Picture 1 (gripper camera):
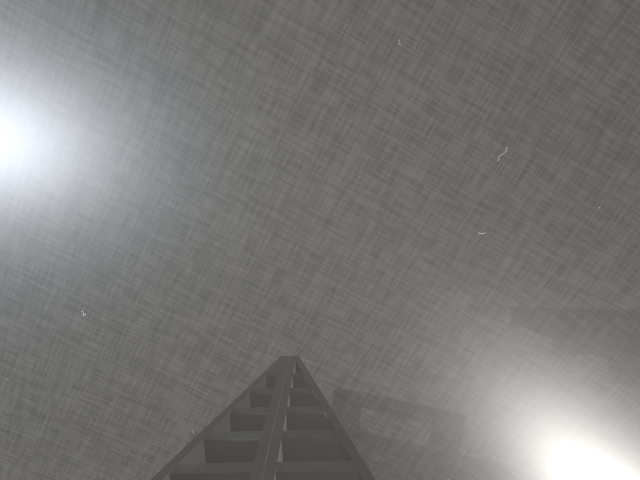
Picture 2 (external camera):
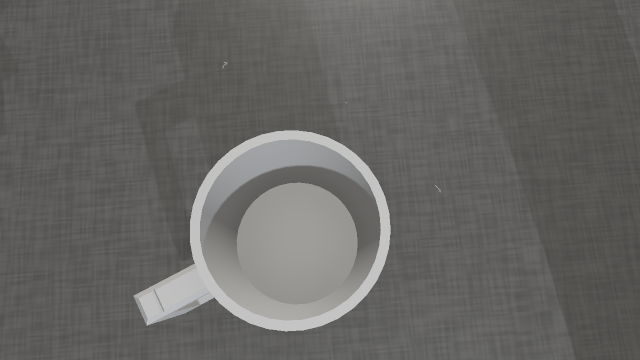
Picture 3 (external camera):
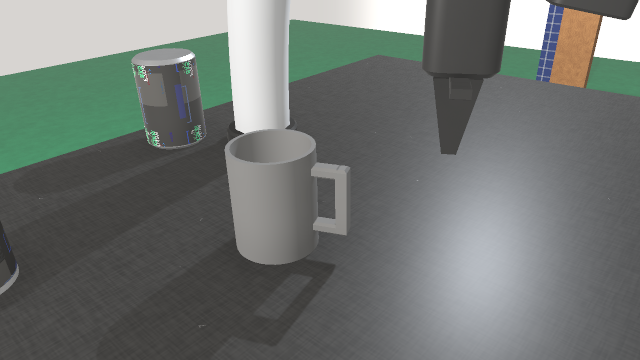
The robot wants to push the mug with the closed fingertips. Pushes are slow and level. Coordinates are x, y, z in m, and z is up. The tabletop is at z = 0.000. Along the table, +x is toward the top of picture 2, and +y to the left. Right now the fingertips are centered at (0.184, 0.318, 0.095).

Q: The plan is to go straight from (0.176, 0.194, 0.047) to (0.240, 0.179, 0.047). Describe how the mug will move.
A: It slides, and turns counterclockwise by about 40° (seen from above).
